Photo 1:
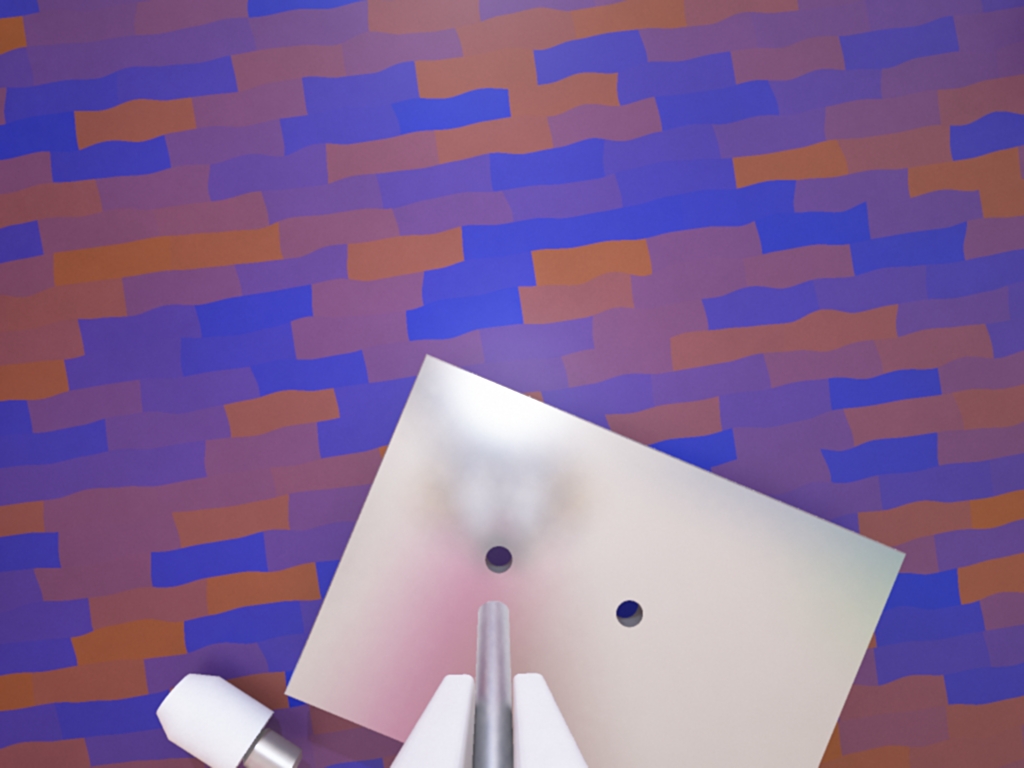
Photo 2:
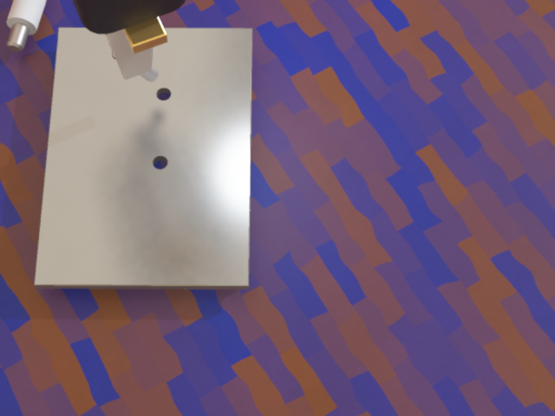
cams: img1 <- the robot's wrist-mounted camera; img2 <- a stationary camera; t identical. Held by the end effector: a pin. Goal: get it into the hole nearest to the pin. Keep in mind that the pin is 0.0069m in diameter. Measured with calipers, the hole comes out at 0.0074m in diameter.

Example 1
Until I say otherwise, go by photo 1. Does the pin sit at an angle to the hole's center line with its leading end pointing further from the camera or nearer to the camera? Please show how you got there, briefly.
If it were straight, the pin would be seen about 27° from end-on
It's seen about 52° from end-on
Its back end leans 52 - 27 = 25° further from the camera, so its leading end points nearer to the camera
Final answer: nearer
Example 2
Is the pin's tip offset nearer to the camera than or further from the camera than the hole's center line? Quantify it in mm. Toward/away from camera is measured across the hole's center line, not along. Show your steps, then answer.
Photo 1: leading end at (493, 609), hole at (498, 559)
Photo 2: leading end at (152, 75), hole at (163, 94)
Let g be the gap along the axis, d the offset away from photo 1's camera, and s the offset to the right in photo 1
s ≈ -0.5 mm
In photo 1 it looks 10.4 mm out along the axis: 0.37 g + 0.93 d + 0.01 s = 10.4
In photo 2 it looks 9.6 mm out along the axis: 0.51 g - 0.12 d - 0.85 s = 9.6
Solving: g = 18.9 mm, d = 3.7 mm
Final answer: 3.7 mm further
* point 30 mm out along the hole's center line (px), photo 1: (495, 619)
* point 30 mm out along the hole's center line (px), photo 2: (158, 61)
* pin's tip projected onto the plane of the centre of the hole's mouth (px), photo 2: (156, 95)
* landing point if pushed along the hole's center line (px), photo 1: (496, 573)
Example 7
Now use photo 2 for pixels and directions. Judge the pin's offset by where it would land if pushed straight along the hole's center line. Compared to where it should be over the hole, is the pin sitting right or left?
left
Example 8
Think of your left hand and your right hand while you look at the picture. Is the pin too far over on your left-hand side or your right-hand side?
It's too far over on the left-hand side.
